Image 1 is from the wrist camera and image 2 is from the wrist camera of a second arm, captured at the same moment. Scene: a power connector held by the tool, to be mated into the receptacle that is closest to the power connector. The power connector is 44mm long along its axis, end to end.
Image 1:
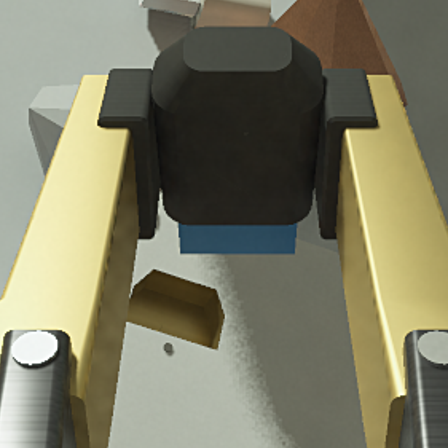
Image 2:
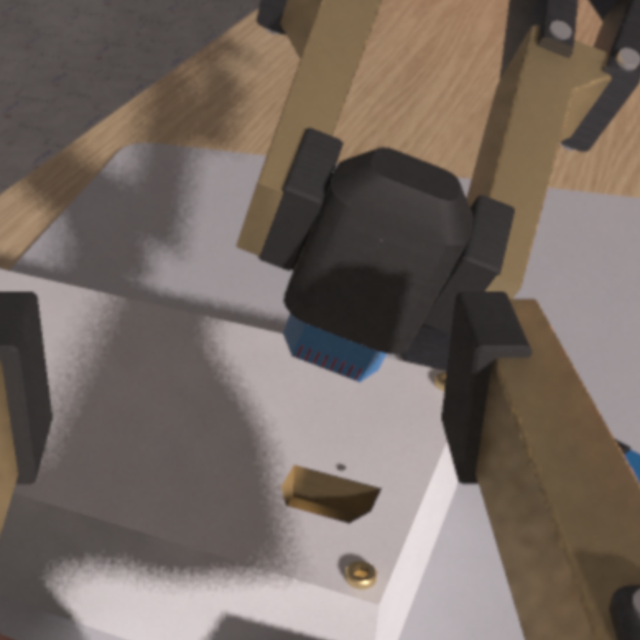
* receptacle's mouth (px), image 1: (178,306)
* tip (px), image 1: (237,225)
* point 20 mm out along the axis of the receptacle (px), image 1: (203,266)
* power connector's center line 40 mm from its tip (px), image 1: (237,67)
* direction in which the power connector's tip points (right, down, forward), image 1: [0.00, 0.66, 0.75]
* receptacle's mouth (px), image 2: (327,495)
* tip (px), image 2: (331,348)
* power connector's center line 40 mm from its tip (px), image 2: (407,191)
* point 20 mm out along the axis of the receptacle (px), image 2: (332,423)
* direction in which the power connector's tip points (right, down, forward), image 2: [-0.27, 0.67, 0.69]
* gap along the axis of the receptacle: 38.4 mm
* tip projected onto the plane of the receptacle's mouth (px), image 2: (322,493)
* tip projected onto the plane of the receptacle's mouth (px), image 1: (183,308)
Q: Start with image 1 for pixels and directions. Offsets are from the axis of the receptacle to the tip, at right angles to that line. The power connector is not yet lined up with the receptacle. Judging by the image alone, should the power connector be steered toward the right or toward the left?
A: Toward the left
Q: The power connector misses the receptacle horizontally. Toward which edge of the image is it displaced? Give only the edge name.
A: right
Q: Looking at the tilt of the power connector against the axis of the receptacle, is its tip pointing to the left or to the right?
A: right
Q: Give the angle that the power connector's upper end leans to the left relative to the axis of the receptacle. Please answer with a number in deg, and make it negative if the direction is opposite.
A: 18
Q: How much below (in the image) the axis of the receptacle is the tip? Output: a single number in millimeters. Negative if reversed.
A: 0.3
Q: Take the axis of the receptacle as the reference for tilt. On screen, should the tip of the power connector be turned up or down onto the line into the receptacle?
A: up
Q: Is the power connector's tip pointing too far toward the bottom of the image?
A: Yes
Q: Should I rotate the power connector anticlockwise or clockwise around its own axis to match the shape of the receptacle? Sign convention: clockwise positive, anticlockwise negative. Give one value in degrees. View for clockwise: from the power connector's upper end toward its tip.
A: 10
